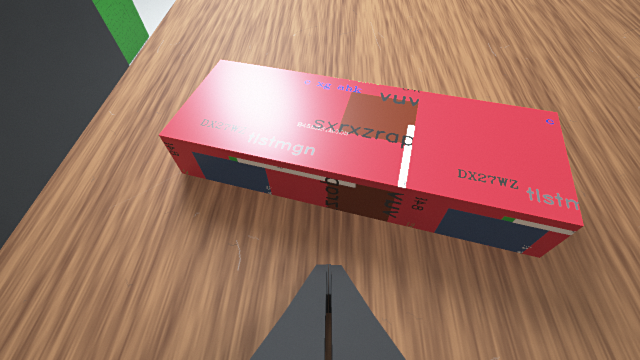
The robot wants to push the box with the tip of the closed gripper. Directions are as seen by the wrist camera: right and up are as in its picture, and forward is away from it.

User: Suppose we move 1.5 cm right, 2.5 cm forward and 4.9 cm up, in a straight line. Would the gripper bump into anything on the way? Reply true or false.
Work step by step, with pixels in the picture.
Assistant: Path of the gripper's tip: (328, 272) to (352, 175)
Height above the table: 0.5 cm to 1.3 cm
After 3.6 cm, a finger hits the box at (356, 200).
Answer: true
